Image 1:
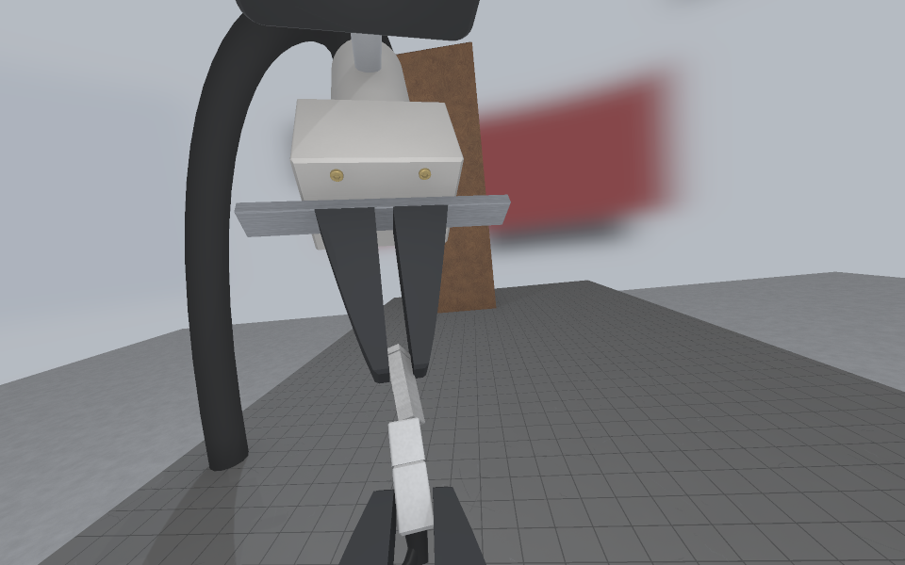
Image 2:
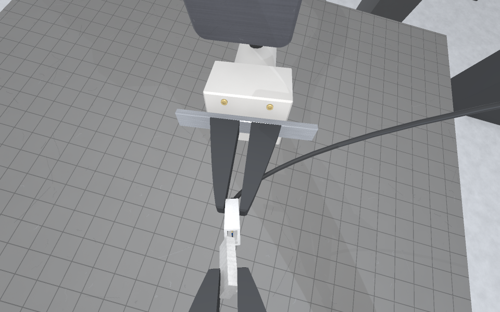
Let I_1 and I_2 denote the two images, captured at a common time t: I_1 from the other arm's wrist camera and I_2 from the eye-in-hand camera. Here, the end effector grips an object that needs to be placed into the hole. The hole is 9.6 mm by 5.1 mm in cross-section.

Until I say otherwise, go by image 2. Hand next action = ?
Tilt the object's tail end 3° to the left and 5° toward the viewer, pivoting on its tip. Turn it 25° anticlockwise, as seen from its tail end. Shift the object 3 mm to the right and 2 mm toward the viewer. Then slide it straight in.
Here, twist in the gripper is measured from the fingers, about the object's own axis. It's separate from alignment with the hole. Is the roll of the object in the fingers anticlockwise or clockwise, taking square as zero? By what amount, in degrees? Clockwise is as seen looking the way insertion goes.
clockwise, 25°
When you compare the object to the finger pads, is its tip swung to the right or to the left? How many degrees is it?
left, 4°
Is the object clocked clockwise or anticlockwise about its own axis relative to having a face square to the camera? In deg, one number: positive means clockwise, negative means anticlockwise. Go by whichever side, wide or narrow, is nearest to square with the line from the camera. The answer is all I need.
24
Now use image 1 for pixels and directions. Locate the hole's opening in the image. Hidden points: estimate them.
(403, 425)
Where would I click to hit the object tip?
(412, 423)
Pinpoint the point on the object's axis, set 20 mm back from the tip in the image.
(399, 360)
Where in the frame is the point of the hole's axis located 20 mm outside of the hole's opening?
(394, 357)
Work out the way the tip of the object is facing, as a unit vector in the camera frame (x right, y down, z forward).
[0.26, 0.74, -0.62]
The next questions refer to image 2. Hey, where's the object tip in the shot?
(226, 241)
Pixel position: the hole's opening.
(232, 237)
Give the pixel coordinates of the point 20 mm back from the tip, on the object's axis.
(228, 284)
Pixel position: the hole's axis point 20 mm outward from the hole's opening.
(232, 277)
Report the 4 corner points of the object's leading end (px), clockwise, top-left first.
(226, 235), (234, 237), (227, 247), (219, 246)
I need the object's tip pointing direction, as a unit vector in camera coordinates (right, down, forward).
[-0.12, -0.49, 0.86]
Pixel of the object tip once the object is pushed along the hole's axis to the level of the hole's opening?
(226, 240)
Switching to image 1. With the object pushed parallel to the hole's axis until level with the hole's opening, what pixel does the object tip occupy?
(412, 425)
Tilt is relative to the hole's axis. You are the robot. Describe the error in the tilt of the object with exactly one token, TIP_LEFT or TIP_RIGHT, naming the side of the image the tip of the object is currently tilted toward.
TIP_RIGHT
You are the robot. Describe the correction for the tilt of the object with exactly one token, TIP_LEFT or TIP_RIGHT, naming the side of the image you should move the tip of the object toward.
TIP_LEFT
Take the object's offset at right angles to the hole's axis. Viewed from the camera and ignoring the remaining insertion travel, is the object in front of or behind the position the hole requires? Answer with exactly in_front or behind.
behind
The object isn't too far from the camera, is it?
Yes, it is.
